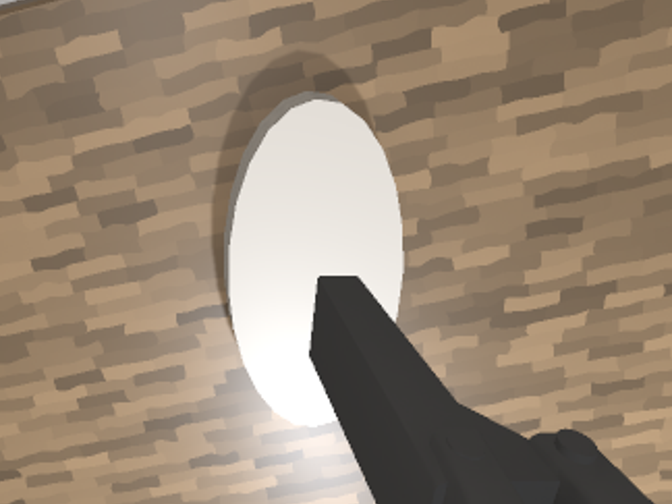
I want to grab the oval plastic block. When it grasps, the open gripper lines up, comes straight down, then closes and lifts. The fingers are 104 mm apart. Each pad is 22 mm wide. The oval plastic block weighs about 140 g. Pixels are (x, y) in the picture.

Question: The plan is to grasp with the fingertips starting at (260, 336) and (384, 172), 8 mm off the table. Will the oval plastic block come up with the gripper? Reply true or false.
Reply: false
